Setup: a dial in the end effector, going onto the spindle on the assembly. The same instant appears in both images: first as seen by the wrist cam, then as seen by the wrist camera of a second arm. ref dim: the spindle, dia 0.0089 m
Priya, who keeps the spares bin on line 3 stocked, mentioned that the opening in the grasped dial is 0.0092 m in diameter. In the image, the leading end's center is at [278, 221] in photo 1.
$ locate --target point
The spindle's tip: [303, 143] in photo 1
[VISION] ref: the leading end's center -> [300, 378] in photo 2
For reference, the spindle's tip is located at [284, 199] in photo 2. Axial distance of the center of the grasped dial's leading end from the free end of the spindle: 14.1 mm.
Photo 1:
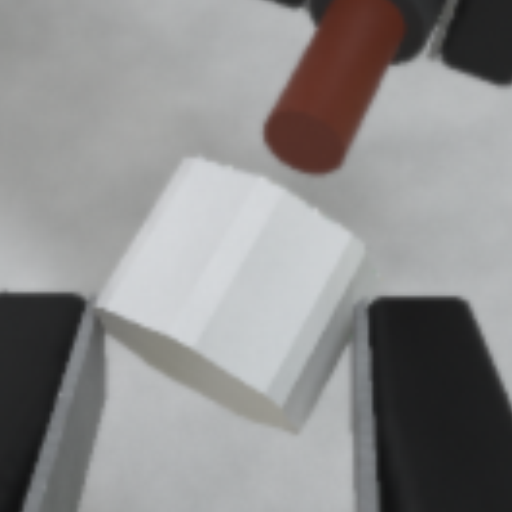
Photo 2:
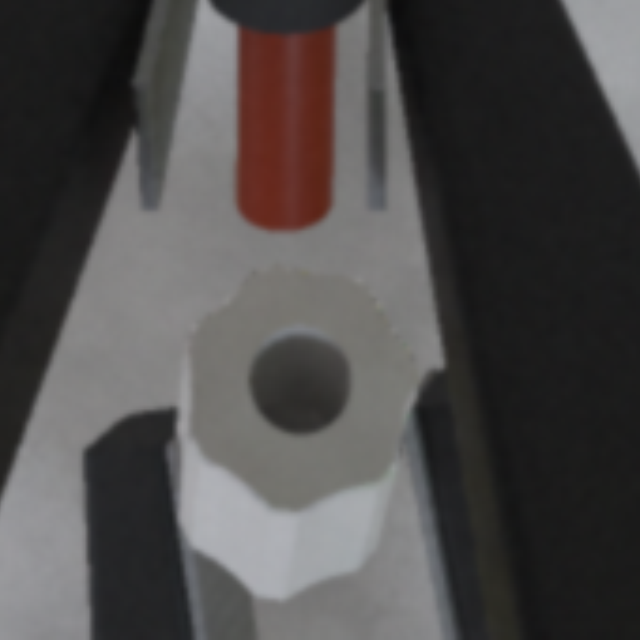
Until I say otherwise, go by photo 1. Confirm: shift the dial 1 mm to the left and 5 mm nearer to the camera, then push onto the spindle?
Not yet. That move goes the wrong way. Swing the dial's back end 3° to the right and 22° nearer to the camera, pivoting on its leading end. Move the dial 1 mm to the left and 5 mm further from the camera. Then guide it straight on.
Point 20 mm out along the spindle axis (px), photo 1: [227, 291]
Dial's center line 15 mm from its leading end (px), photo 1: [195, 365]
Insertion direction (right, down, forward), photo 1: [0.34, -0.63, 0.70]
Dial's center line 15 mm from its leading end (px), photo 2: [286, 461]
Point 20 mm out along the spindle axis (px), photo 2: [282, 391]
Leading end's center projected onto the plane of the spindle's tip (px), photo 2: [302, 237]
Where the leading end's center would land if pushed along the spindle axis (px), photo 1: [330, 118]

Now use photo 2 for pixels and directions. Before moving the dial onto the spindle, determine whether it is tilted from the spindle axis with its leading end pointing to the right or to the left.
Right

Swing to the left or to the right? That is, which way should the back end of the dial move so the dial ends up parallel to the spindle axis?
Right

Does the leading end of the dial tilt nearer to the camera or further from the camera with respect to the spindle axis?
Nearer

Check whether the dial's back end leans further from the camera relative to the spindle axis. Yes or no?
Yes
